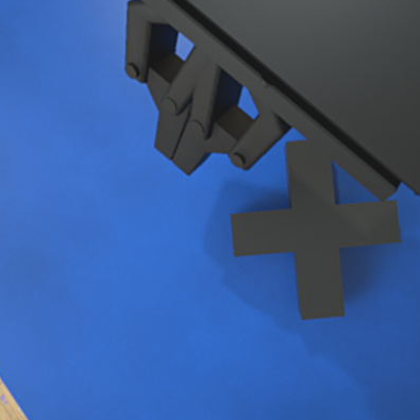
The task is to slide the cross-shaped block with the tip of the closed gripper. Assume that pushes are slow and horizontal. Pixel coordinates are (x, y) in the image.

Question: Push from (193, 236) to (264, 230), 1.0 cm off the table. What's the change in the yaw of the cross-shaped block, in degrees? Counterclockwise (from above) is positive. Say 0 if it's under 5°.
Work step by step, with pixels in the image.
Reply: In the image, it goes mostly right.
The center of mass is at (313, 227).
The push's line passes through the center of mass.
Pushing right, through the center of mass, slides it with almost no turn.
Answer: 0
